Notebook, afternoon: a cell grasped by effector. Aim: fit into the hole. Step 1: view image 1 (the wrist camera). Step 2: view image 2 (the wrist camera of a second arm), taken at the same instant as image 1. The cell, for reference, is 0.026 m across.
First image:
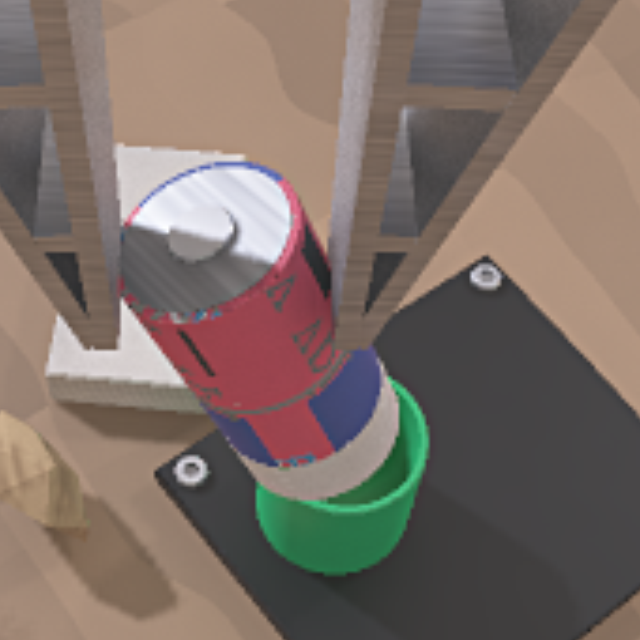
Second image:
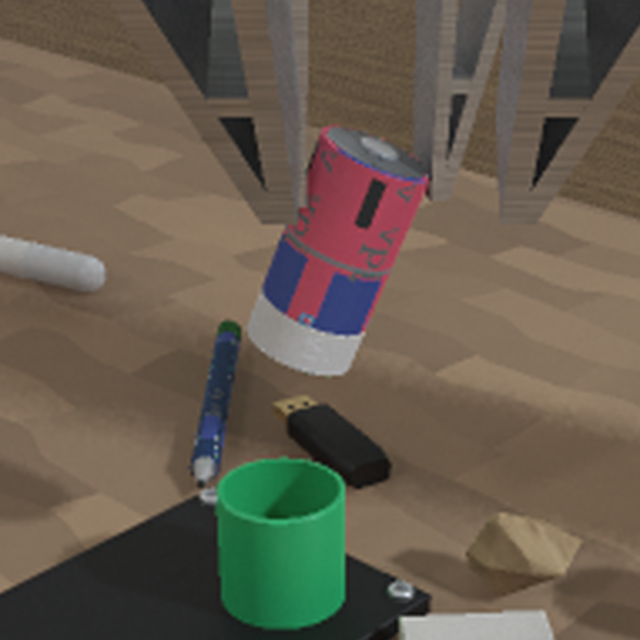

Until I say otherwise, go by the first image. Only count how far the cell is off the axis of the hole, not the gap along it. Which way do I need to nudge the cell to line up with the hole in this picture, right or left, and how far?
Right, 4.3 mm

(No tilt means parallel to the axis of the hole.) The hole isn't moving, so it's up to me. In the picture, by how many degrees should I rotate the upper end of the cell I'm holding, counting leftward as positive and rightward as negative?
-21°

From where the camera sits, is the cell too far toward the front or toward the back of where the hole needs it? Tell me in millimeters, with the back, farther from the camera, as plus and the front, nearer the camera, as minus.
-14.8 mm

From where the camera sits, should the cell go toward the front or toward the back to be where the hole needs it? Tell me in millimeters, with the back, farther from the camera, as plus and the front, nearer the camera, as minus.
+14.8 mm
